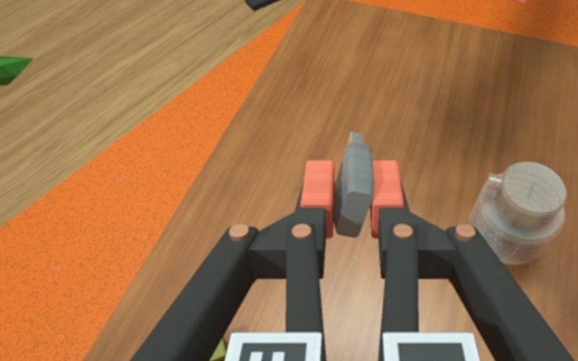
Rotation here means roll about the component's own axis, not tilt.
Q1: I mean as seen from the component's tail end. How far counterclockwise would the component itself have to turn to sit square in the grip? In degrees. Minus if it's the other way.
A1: 15
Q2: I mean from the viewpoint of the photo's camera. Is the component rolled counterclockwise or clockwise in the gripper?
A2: Clockwise
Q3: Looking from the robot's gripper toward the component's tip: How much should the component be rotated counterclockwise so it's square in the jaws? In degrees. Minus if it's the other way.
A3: 15
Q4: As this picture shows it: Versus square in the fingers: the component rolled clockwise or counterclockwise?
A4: Clockwise
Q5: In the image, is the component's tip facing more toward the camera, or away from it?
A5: Away
